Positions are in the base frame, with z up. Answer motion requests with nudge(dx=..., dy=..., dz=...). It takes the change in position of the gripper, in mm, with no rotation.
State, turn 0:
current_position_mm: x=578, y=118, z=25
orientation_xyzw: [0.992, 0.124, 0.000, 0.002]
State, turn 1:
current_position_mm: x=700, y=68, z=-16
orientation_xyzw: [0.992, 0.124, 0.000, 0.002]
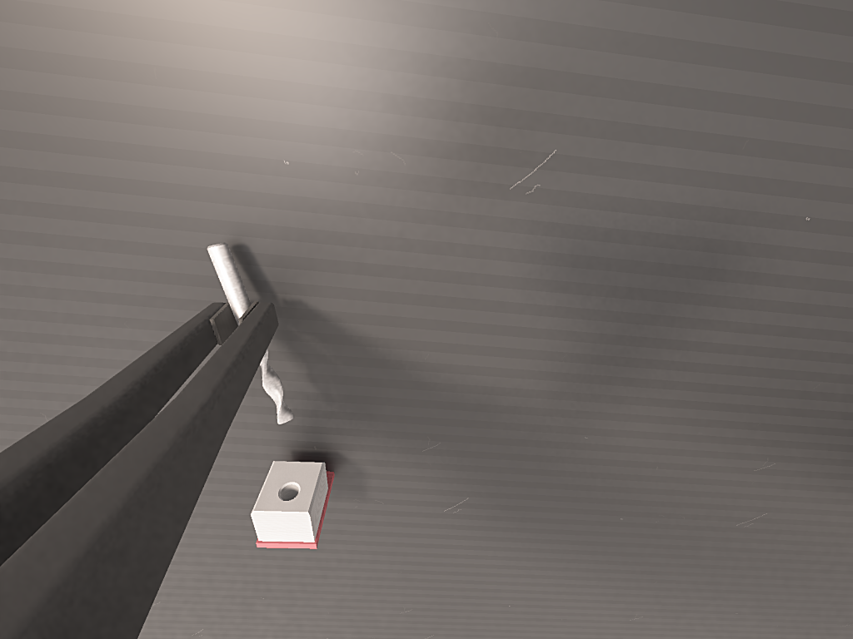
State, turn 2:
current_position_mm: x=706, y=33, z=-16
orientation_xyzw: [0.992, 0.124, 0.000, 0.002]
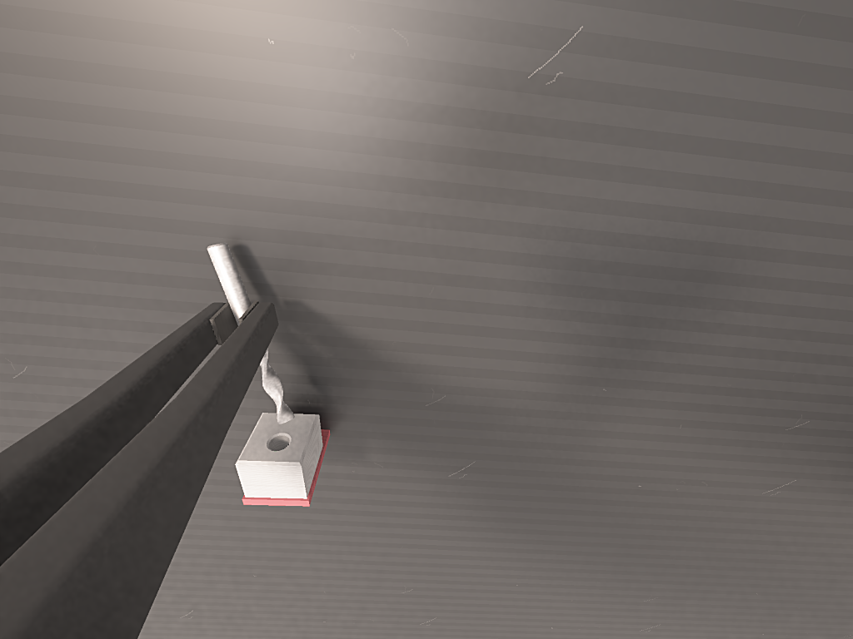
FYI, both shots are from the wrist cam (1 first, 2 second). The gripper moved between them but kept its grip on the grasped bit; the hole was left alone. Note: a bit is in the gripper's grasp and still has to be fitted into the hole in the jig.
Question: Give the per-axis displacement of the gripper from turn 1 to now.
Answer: x=6, y=-35, z=0
